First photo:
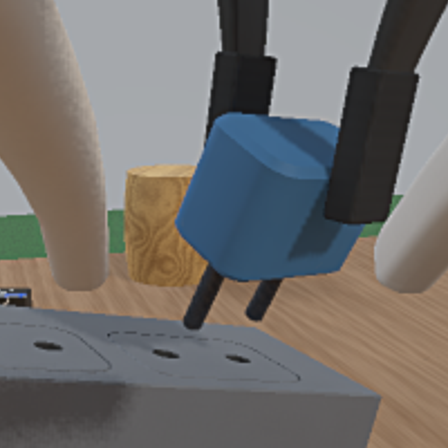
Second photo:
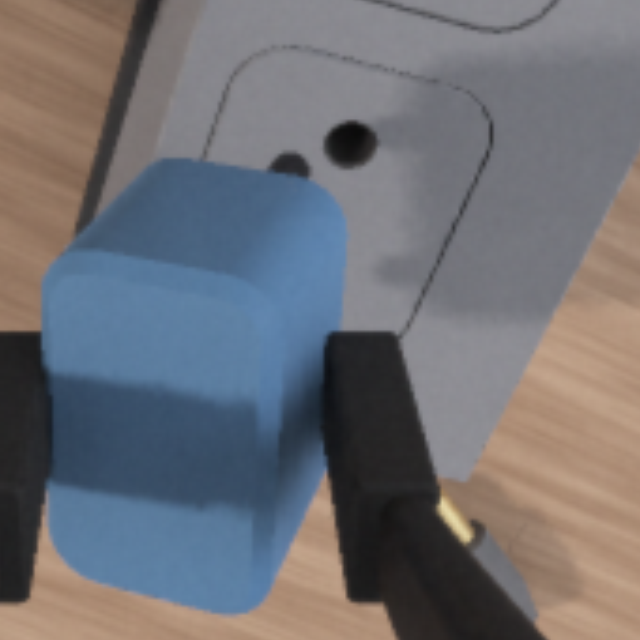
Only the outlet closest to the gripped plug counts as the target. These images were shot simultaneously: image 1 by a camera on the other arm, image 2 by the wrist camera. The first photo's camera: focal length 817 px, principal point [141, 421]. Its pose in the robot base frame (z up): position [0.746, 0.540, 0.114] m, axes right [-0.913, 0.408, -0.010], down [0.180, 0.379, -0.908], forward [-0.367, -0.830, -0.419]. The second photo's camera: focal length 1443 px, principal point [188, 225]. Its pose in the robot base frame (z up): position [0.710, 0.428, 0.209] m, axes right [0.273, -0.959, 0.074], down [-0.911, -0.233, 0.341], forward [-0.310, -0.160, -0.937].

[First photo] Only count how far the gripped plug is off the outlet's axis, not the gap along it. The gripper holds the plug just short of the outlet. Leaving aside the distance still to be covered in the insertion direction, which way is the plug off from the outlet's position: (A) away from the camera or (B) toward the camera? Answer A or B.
B

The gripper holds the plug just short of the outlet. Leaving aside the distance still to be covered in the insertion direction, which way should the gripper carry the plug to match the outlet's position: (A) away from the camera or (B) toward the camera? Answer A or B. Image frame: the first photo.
A

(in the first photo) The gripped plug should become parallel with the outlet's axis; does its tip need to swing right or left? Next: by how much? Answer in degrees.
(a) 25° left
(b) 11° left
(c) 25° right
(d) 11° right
d

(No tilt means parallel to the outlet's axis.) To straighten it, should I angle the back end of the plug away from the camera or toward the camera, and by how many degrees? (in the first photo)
Away from the camera, 18 degrees

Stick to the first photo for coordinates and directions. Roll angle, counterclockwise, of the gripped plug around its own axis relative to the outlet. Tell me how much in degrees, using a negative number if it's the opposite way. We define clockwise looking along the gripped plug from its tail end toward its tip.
16

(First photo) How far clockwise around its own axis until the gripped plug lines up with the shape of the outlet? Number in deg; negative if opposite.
16

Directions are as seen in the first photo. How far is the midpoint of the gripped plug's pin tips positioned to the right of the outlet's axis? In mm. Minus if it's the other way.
3
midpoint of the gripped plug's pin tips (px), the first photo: [222, 321]
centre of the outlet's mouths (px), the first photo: [203, 356]
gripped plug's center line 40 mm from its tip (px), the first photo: [305, 152]
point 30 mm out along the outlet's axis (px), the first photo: [232, 223]
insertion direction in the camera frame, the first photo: [-0.19, 0.93, 0.33]
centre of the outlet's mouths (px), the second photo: [323, 212]
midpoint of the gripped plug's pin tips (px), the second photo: [288, 246]
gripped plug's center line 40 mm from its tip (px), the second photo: [160, 436]
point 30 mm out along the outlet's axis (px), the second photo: [350, 368]
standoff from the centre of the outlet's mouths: 10 mm
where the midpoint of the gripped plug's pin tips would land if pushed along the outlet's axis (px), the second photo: [282, 201]
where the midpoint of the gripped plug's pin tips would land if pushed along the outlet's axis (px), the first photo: [213, 363]
